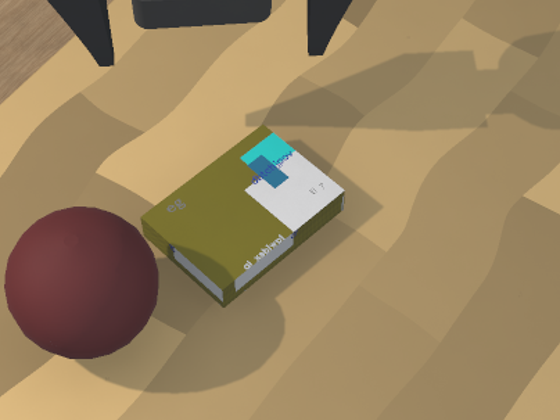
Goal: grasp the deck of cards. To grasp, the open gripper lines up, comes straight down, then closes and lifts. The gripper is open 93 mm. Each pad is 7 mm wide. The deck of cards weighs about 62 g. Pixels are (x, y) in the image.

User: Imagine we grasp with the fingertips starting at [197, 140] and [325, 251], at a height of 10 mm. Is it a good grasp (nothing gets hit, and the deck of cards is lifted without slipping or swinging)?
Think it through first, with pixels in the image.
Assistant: Way in: clear.
The fingers overlap it by 6 mm from their tips.
Width at the pads: 57 mm
Once gripped, the pads press on it head-on.
Weight: about 62 g
Center of mass: [244, 213], 12 mm horizontally from the middle of where it's gripped
The pads can hold that.
Answer: Yes.
